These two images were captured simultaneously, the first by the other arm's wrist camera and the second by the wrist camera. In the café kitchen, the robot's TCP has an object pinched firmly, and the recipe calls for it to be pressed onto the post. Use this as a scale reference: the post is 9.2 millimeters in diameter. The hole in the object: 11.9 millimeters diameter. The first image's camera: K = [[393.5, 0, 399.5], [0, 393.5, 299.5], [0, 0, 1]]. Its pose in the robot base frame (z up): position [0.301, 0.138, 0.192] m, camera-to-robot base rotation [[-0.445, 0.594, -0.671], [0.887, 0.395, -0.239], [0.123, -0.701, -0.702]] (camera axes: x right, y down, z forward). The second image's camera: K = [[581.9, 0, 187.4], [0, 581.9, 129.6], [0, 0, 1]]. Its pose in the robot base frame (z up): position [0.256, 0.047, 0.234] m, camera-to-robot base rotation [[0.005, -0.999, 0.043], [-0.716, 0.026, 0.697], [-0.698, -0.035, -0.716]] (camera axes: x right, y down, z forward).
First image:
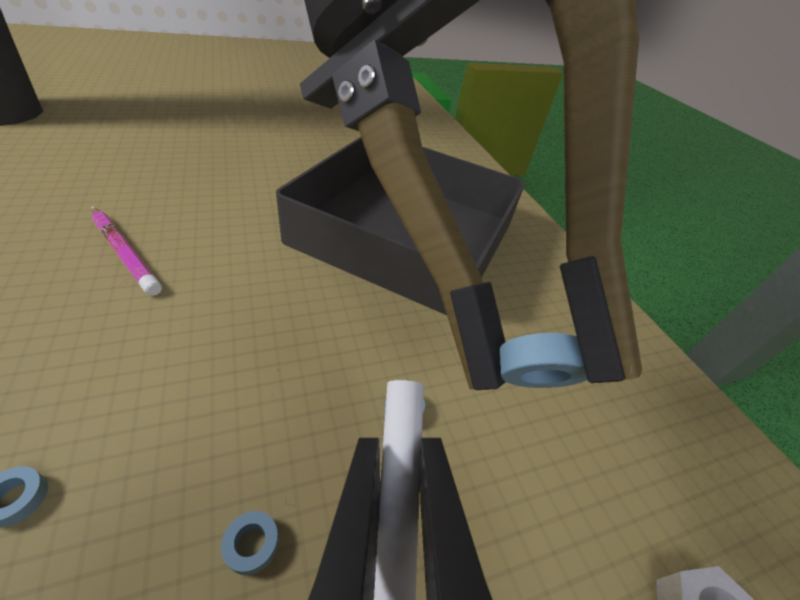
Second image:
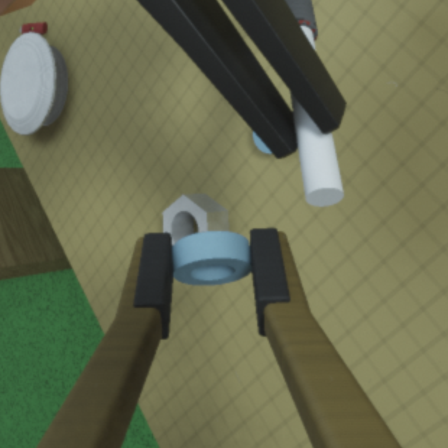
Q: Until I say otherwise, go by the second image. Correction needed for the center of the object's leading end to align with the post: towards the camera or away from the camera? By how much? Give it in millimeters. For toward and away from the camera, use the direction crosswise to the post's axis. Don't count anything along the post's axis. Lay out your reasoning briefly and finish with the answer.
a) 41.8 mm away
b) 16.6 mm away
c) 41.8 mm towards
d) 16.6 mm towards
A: The second image: leading end at (210, 246), post at (324, 197)
The first image: leading end at (545, 377), post at (405, 384)
Let g be the gap along the axis, d the offset away from the second image's camera, and s the offset to the right in the second image
s ≈ -30.5 mm
In the second image it looks 8.8 mm out along the axis: 0.87 g + 0.48 d + 0.06 s = 8.8
In the first image it looks 3.7 mm out along the axis: 0.98 g - 0.14 d - 0.1 s = 3.7
Solving: g = 3.0 mm, d = 16.6 mm
Final answer: d
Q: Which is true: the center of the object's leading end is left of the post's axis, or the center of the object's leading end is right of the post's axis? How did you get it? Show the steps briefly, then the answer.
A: Leading end at (210, 246), post at (324, 197)
Gap along the axis ≈ 3.1 mm
Pushed straight on, it lands at (210, 236)
Its miss has a component of 117.5 px left
Scale that way ≈ 3.86 px/mm
Offset = 117.5 / 3.86 = 30.4 mm
Final answer: Left
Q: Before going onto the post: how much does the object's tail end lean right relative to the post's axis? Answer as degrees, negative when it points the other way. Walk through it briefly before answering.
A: Leading end at (210, 246)
10 mm back along its center line: (213, 282)
If it were straight, that would be at (211, 281)
The difference has a component of 1.9 px right
At about 3.8 px/mm, that's 1.9 / 3.8 = 0.5 mm
Its tail end leans asin(0.5 / 10) = 3° that way, so its leading end points left
Final answer: 3
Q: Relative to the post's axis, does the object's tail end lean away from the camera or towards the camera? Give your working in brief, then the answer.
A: If it were straight, the object would be seen about 65° from end-on
It's seen about 68° from end-on
Its tail end leans 68 - 65 = 3° away from the camera, so its leading end points towards the camera
Final answer: Away
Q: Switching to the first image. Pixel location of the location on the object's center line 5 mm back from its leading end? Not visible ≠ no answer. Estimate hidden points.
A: (543, 357)
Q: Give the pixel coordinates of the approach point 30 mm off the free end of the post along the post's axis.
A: (411, 277)
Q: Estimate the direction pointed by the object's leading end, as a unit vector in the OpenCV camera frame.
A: [-0.06, 0.89, -0.45]
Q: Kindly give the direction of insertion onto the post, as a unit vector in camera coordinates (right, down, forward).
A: [-0.06, 0.93, -0.38]
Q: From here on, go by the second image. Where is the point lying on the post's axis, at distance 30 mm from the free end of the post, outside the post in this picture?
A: (345, 318)
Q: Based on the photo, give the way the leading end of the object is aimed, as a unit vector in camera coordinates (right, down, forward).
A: [-0.07, -0.84, 0.55]
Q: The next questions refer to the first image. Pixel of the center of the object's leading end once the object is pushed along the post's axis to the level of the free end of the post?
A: (546, 389)
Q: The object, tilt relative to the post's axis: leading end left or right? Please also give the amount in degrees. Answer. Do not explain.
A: Right, 1 degree
